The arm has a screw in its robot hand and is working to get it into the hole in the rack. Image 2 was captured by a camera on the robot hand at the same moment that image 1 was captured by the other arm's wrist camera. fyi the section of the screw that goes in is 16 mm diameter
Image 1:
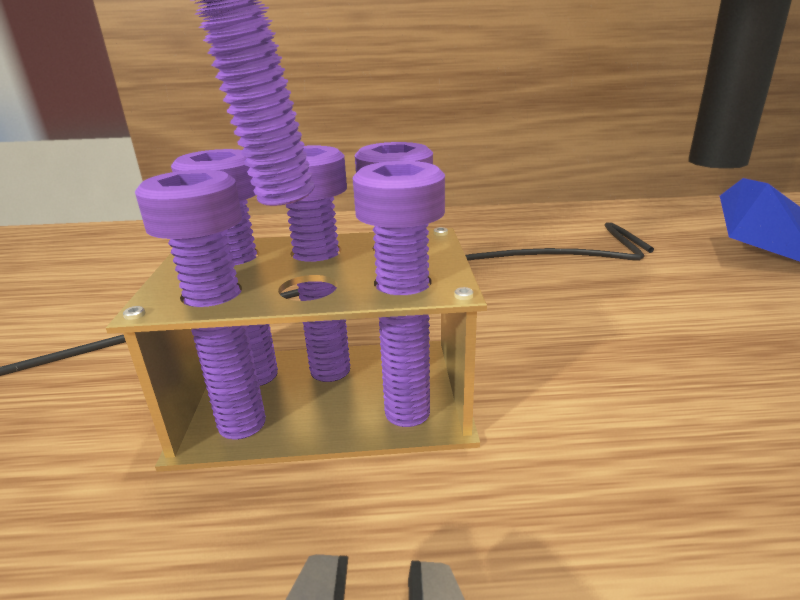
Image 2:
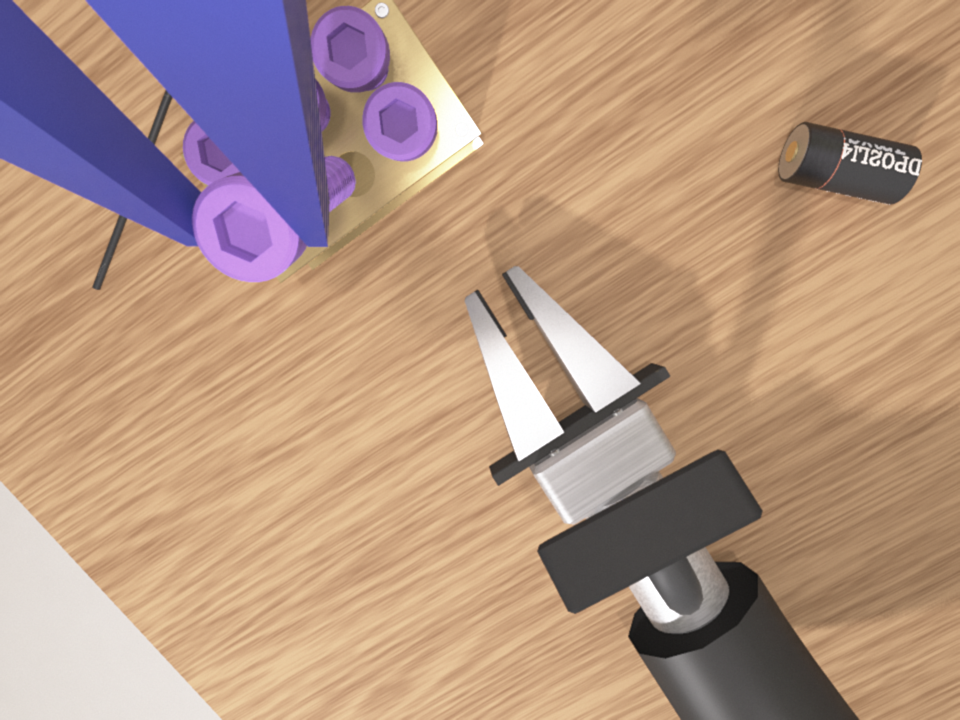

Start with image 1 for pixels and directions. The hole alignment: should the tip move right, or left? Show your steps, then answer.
Tip at (286, 193), hole at (308, 287)
Gap along the axis ≈ 28.6 mm
Pushed straight in, it lands at (300, 289)
Its miss has a component of 8.4 px left
Scale that way ≈ 3.47 px/mm
Offset = 8.4 / 3.47 = 2.4 mm
Final answer: Right
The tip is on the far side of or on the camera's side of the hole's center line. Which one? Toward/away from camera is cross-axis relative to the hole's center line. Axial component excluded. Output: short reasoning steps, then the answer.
Tip at (286, 193), hole at (308, 287)
Gap along the axis ≈ 28.6 mm
Pushed straight in, it lands at (300, 289)
Its miss has a component of 1.5 px towards the camera
Scale that way ≈ 1.46 px/mm
Offset = 1.5 / 1.46 = 1.0 mm
Final answer: Camera's side
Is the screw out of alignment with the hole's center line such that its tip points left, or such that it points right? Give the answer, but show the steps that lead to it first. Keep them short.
Tip at (286, 193)
30 mm back along its center line: (250, 73)
If it were straight, that would be at (268, 70)
The difference has a component of 18.0 px left
At about 4.37 px/mm, that's 18.0 / 4.37 = 4.1 mm
Its tail end leans asin(4.1 / 30) = 8° that way, so its tip points right
Final answer: Right
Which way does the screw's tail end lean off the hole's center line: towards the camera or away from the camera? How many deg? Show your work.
If it were straight, the screw would be seen about 75° from end-on
It's seen about 69° from end-on
Its tail end leans 75 - 69 = 6° towards the camera, so its tip points away from the camera
Final answer: Towards, 6°
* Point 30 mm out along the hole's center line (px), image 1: (294, 186)
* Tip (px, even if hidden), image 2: (333, 178)
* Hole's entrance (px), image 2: (352, 174)
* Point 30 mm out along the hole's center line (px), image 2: (335, 171)
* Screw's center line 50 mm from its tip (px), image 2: (288, 205)
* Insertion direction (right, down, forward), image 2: [0.01, -0.25, 0.97]
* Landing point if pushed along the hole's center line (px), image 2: (350, 180)
